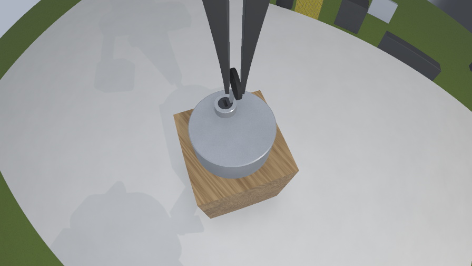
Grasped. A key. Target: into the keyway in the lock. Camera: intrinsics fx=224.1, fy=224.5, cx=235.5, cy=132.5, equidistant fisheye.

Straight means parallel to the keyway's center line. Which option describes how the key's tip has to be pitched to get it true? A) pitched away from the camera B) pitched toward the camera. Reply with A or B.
B
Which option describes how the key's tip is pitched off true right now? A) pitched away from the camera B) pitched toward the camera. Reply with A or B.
A
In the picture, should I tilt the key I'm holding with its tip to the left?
No
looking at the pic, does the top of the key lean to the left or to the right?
right
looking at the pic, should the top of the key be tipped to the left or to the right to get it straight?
left
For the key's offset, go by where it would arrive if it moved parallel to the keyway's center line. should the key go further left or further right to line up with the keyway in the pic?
further left
